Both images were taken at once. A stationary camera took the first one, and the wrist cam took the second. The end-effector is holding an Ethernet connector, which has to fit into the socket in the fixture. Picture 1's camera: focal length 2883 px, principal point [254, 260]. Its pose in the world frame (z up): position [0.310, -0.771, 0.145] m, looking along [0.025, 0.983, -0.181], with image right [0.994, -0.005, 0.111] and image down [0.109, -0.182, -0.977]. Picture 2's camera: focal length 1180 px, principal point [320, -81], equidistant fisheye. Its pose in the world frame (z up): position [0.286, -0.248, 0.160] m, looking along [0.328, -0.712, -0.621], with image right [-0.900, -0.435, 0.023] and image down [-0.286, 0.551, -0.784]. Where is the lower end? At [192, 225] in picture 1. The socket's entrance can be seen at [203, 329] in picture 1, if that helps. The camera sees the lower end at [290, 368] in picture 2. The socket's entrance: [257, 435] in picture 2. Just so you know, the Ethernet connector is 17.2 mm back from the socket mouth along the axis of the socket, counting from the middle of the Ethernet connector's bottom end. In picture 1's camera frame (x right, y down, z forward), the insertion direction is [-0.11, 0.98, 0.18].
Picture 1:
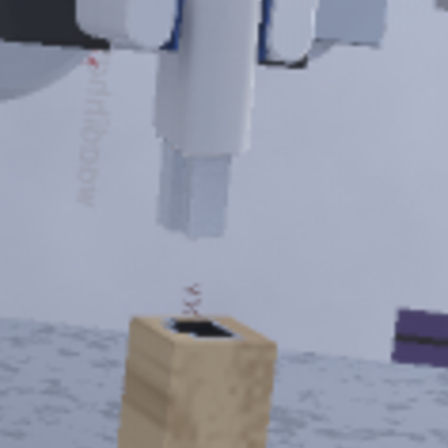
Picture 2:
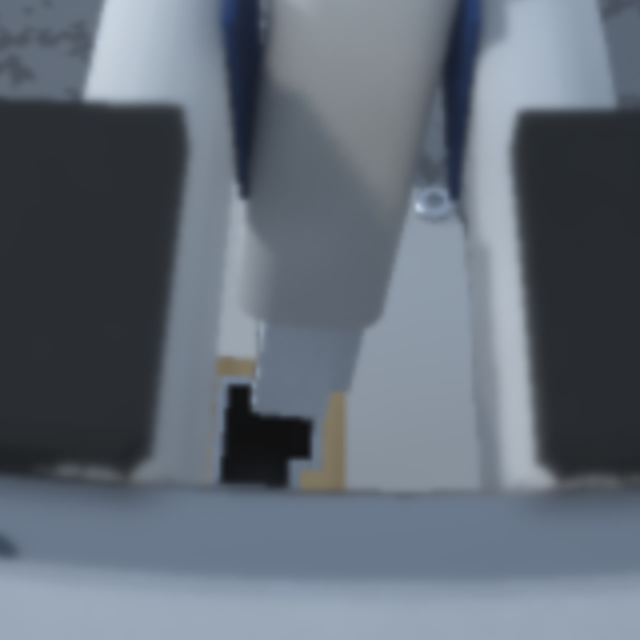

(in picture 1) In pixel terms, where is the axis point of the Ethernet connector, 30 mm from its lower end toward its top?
[206, 52]
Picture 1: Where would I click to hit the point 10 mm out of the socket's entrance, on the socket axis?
[210, 270]
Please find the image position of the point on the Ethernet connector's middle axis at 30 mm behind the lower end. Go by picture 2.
[334, 124]
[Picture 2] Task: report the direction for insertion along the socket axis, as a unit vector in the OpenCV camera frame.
[-0.02, 0.78, 0.62]
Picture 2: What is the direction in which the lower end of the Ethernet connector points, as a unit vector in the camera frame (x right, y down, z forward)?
[-0.13, 0.87, 0.48]
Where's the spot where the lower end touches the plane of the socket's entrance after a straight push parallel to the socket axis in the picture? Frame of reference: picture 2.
[289, 447]
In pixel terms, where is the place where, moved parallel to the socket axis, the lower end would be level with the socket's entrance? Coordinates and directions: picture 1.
[181, 326]
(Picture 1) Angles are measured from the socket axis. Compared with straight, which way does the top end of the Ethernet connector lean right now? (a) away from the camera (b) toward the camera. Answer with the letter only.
b
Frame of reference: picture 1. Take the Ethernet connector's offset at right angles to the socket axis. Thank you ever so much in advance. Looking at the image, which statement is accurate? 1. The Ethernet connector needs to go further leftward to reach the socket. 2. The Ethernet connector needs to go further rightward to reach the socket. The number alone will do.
2
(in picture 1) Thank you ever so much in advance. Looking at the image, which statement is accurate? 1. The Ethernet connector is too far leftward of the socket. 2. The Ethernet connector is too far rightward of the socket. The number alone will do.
1
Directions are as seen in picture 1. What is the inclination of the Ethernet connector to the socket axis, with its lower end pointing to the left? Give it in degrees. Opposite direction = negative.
-1
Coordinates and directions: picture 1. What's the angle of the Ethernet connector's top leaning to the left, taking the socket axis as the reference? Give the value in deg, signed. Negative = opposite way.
1
